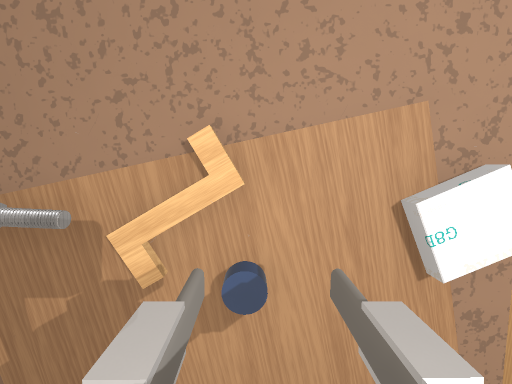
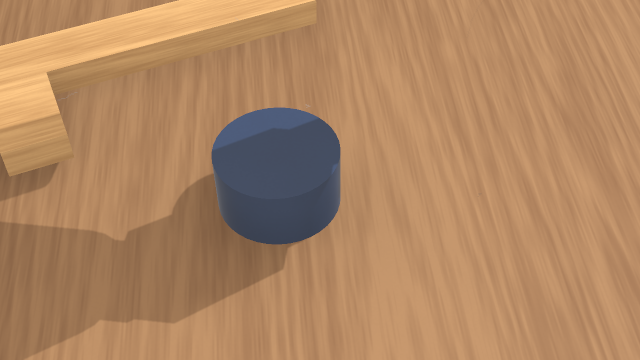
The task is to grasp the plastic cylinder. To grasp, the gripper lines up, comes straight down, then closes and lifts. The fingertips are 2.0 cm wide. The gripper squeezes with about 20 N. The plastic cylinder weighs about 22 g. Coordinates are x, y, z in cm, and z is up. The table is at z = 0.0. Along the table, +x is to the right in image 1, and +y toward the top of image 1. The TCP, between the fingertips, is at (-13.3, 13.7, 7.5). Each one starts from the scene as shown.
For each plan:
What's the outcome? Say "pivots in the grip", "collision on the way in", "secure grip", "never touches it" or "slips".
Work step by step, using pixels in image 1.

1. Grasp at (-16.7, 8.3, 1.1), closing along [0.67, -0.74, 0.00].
Open fingertips: (195, 275) and (252, 333)
Their height above the table: 1.1 cm
Way in: clear.
The fingers overlap it by 1.0 cm from their tips.
They meet a corner or a slope.
That's too steep for friction to hold.
Answer: slips

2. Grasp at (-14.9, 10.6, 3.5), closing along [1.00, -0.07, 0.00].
Open fingertips: (195, 293) and (291, 298)
Their height above the table: 3.5 cm
Way in: clear.
Between the pads: nothing. They close 1.4 cm short of it.
Answer: never touches it

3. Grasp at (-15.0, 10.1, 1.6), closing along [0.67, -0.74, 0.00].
Open fingertips: (213, 258) and (272, 318)
Their height above the table: 1.6 cm
Way in: clear.
The fingers overlap it by 0.5 cm from their tips.
Width at the pads: 3.9 cm
Once gripped, the pads press on it head-on.
Weight: about 22 g
Center of mass: (245, 286), 0.0 cm horizontally from the middle of where it's gripped
The pads can hold that.
Answer: secure grip
